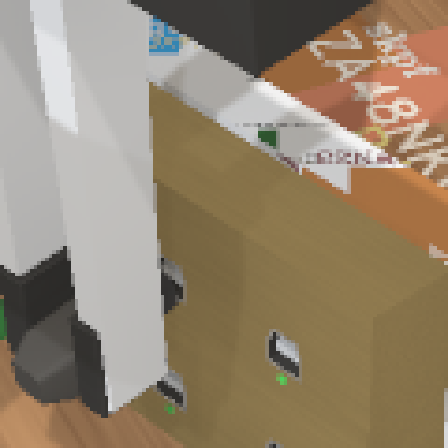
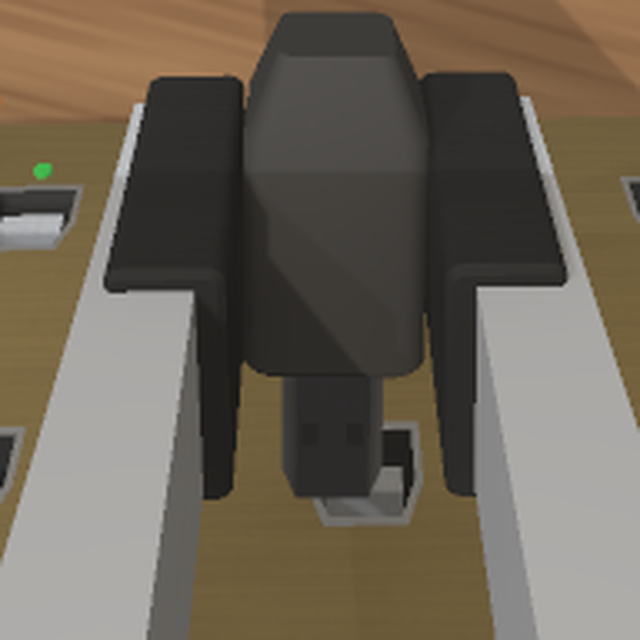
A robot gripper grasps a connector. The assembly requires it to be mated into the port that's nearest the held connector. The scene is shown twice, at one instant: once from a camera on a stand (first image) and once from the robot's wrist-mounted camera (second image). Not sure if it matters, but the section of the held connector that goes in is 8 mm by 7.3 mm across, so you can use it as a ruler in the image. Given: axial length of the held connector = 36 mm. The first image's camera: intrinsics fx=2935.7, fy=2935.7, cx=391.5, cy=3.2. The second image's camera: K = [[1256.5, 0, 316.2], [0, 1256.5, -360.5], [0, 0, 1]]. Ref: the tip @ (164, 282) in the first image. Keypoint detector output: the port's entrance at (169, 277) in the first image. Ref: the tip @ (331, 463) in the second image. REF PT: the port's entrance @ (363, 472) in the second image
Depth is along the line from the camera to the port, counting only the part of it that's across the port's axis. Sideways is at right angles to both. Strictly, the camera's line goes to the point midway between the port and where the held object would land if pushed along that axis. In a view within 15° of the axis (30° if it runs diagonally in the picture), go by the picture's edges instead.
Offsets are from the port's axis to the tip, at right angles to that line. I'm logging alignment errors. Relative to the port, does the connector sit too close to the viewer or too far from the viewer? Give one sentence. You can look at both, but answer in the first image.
It sits too close to the viewer.
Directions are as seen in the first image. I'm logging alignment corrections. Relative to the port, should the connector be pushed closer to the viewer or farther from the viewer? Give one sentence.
It should be pushed farther from the viewer.
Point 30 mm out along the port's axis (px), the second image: (362, 175)
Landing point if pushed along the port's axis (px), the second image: (331, 499)
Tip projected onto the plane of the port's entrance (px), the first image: (178, 274)
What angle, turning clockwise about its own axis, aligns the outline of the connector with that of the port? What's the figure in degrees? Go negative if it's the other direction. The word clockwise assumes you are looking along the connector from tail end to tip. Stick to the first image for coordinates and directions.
0
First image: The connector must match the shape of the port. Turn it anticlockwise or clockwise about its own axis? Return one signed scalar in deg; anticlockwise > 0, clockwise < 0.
0
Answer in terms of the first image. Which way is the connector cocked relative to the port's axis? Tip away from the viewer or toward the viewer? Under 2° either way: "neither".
Toward
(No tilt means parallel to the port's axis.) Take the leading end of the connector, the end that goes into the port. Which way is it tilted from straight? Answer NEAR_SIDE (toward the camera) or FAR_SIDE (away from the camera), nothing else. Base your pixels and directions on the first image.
NEAR_SIDE
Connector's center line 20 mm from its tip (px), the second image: (334, 231)
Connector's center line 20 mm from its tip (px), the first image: (89, 337)
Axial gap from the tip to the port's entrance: 3.8 mm
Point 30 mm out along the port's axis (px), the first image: (57, 340)
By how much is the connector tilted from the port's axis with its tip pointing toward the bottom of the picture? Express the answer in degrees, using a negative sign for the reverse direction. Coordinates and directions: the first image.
-6
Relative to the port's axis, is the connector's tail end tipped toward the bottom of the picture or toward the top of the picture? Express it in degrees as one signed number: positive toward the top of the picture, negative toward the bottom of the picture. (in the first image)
-6
